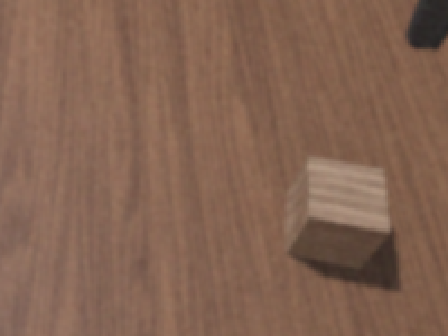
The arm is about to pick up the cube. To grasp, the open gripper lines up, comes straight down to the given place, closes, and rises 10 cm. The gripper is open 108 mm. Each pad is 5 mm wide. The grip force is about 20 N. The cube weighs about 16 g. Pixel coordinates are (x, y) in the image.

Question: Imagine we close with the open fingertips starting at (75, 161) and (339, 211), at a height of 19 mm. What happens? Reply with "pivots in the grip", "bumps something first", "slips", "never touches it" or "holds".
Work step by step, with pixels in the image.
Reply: Way in: a finger hits the cube at (352, 195).
Answer: bumps something first
